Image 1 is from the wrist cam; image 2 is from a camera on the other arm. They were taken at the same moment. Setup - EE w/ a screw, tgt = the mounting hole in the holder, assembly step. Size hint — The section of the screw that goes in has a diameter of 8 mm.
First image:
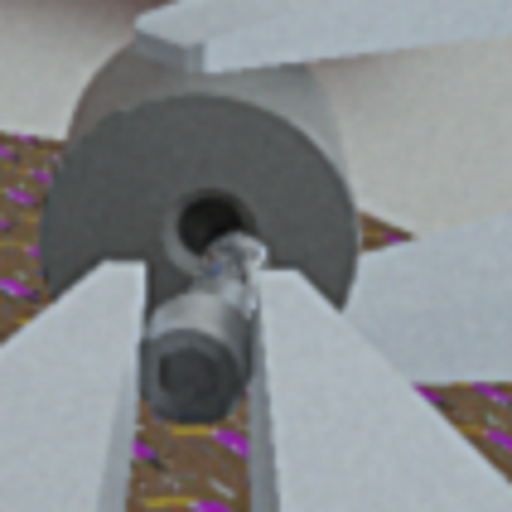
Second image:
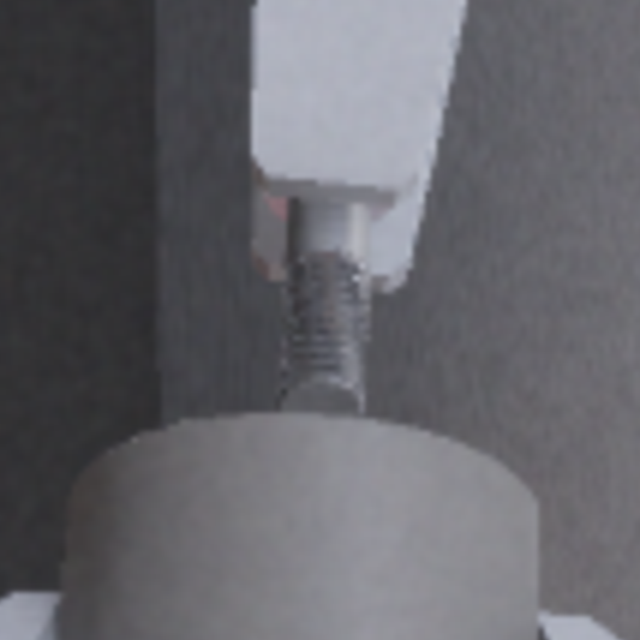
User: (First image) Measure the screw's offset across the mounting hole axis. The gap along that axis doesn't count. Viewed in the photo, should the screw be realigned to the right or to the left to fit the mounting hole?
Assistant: Left
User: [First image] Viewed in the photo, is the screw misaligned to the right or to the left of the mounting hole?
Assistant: Right
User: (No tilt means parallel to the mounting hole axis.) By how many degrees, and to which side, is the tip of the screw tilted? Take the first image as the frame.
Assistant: 8.9° to the right
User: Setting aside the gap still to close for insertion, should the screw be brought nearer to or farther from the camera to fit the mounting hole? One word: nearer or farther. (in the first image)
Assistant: nearer
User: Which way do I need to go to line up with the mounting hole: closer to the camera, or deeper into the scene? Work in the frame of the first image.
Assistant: Closer to the camera.
